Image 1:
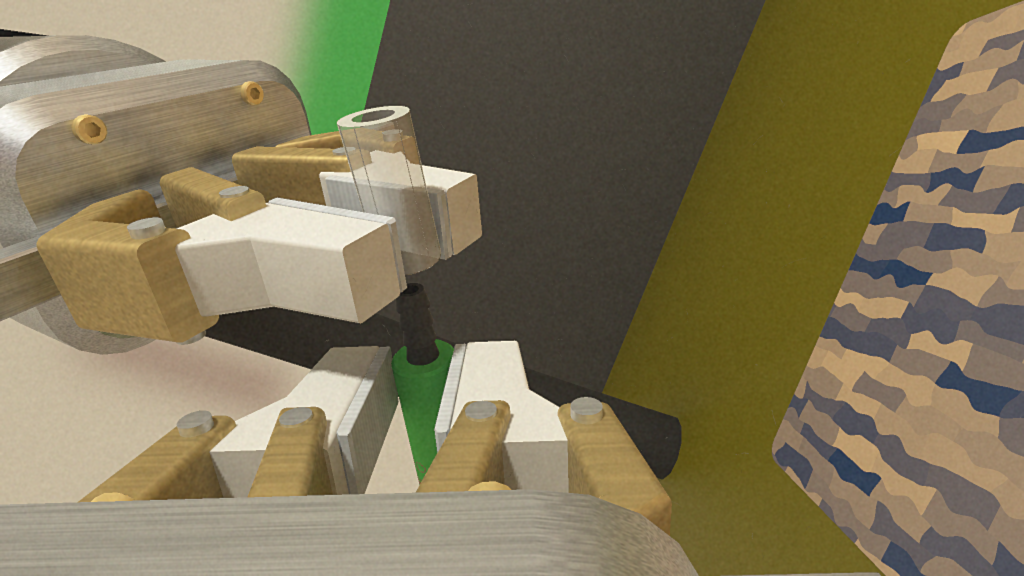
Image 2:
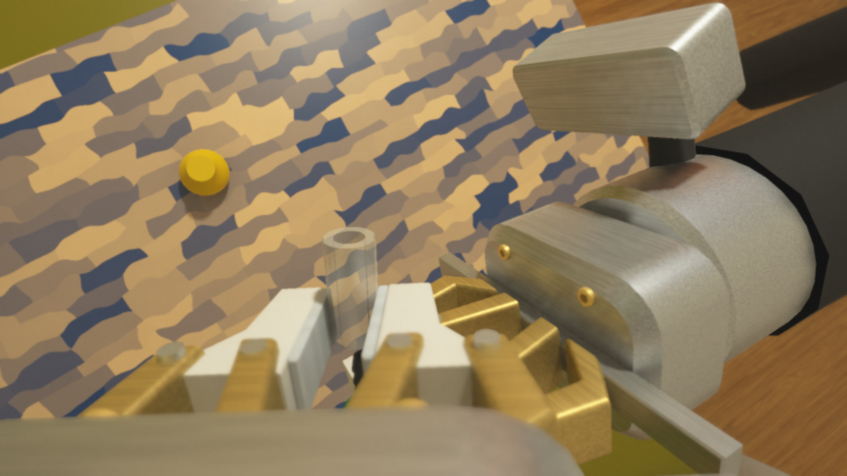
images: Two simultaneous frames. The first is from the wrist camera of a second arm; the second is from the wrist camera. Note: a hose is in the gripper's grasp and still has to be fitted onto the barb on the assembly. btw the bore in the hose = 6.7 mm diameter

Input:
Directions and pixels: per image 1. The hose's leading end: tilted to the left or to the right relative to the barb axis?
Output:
Right

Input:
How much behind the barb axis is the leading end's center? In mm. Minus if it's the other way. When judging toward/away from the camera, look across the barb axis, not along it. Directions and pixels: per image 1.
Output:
0.9

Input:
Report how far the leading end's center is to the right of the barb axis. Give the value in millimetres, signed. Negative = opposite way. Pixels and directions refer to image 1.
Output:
1.1

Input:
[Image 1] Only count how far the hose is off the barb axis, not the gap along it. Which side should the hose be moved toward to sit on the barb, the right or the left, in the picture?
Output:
left
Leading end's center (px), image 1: (410, 260)
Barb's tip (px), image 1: (409, 289)
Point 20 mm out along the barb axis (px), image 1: (388, 182)
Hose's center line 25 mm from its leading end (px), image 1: (373, 118)
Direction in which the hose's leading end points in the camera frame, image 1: [0.13, 0.85, 0.52]
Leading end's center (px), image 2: (355, 336)
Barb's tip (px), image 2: (363, 355)
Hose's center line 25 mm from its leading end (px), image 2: (349, 238)
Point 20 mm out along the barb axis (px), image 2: (355, 280)
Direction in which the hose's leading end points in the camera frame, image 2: [-0.01, 0.91, 0.41]
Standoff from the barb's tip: 5.3 mm
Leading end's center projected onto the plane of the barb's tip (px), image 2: (357, 354)
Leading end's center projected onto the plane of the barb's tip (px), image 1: (415, 286)

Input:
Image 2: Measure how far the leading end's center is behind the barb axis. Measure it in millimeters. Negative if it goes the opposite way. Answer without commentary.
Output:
0.5
